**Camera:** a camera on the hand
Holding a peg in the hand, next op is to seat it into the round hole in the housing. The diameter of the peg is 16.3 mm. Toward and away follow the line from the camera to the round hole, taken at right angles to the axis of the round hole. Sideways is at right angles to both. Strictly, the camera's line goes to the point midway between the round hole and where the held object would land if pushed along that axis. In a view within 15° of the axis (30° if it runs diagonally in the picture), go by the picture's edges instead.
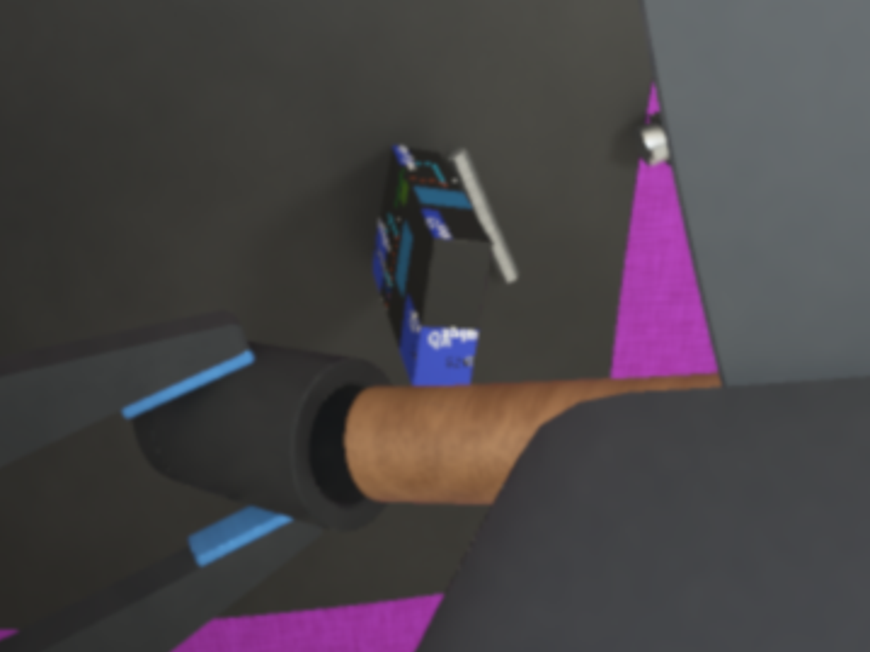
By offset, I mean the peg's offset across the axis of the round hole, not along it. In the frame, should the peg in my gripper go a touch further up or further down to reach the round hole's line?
down
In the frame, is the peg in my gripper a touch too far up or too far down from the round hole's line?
up
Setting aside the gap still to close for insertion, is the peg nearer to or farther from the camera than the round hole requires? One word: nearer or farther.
nearer
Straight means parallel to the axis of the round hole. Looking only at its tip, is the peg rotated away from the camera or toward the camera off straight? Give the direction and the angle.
Toward the camera, 5°
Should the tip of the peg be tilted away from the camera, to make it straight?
Yes
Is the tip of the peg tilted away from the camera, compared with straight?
No
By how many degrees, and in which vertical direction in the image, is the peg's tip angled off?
8° down
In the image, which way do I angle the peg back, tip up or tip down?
Tip up
